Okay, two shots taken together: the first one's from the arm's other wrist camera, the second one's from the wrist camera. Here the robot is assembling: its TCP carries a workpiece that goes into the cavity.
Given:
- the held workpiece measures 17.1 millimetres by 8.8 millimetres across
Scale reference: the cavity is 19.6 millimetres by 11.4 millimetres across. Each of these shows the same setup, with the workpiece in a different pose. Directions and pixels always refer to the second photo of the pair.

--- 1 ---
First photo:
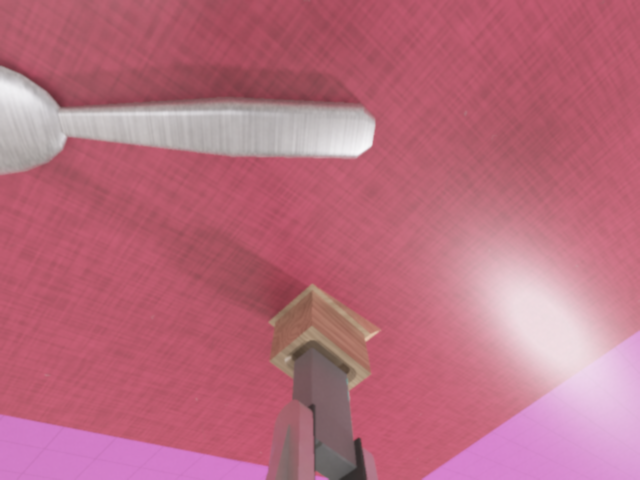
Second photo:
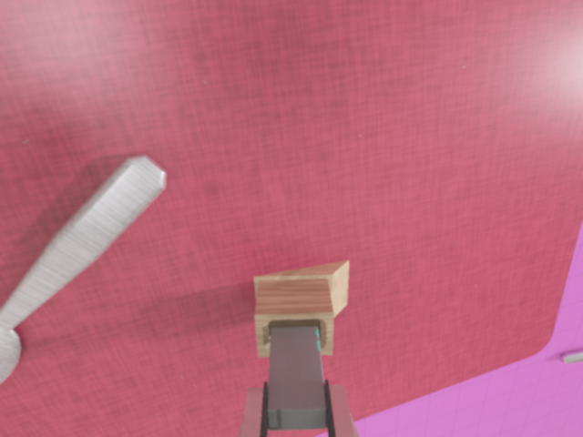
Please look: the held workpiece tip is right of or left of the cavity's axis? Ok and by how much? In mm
0.0 mm
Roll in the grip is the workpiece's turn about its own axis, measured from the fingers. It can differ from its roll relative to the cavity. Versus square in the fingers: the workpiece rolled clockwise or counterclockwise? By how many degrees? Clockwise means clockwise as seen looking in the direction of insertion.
0°
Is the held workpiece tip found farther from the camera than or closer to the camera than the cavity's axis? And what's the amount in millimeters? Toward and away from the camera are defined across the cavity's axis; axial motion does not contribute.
0.0 mm
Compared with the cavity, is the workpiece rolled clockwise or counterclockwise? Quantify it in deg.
0°
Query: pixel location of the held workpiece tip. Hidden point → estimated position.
(294, 335)
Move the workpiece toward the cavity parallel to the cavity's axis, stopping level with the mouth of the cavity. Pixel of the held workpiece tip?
(294, 335)
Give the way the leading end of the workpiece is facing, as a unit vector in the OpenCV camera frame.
[-0.02, -0.43, 0.90]

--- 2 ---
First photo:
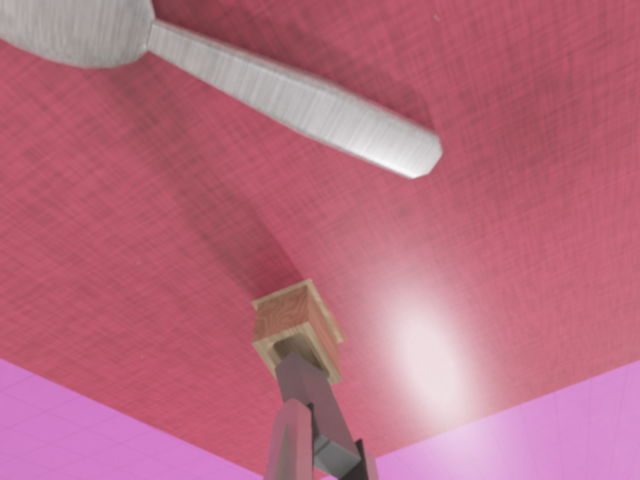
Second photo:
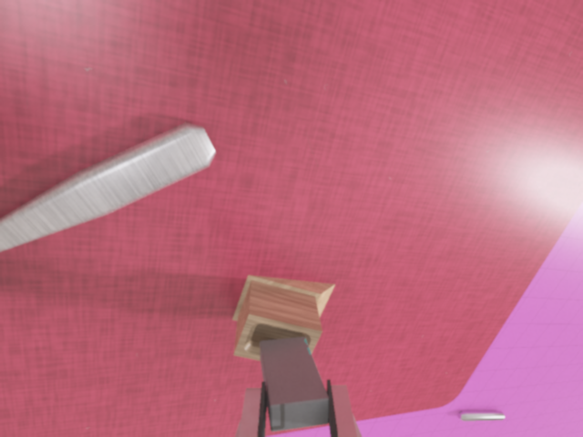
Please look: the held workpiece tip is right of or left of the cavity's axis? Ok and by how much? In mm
Right, 1.8 mm
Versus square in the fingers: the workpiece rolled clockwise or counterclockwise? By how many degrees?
Clockwise, 1°
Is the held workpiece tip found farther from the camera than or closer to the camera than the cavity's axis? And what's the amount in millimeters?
Farther, 1.1 mm
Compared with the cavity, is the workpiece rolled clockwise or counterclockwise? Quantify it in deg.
Counterclockwise, 18°
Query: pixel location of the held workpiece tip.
(282, 348)
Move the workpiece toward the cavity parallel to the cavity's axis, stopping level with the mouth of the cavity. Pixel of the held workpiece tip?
(282, 345)
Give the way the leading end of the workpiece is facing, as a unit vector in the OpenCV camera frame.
[-0.17, -0.23, 0.96]

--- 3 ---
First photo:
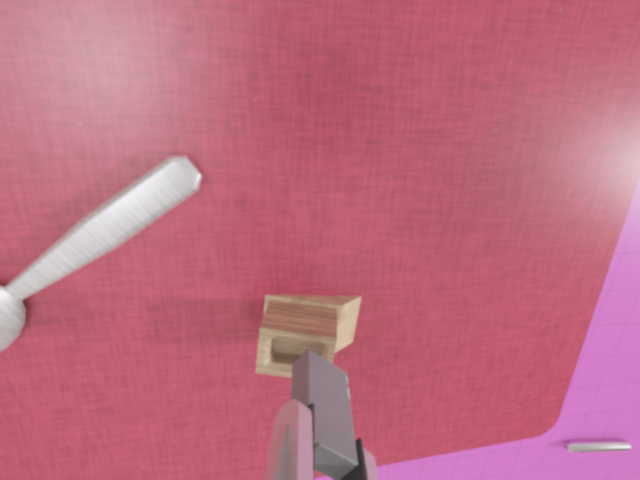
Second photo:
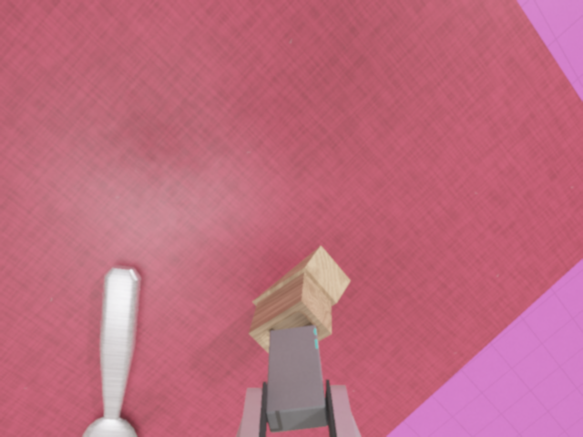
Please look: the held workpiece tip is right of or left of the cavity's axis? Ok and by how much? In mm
Right, 1.9 mm
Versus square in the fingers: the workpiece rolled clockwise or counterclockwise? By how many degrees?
Counterclockwise, 6°
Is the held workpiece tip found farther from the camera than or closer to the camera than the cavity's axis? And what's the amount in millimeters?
Closer, 10.8 mm
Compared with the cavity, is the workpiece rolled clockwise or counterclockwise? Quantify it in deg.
Clockwise, 31°
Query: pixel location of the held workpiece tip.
(294, 336)
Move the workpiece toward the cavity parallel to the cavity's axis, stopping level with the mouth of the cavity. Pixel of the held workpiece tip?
(296, 313)
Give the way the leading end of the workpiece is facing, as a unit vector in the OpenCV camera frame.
[-0.03, -0.42, 0.91]
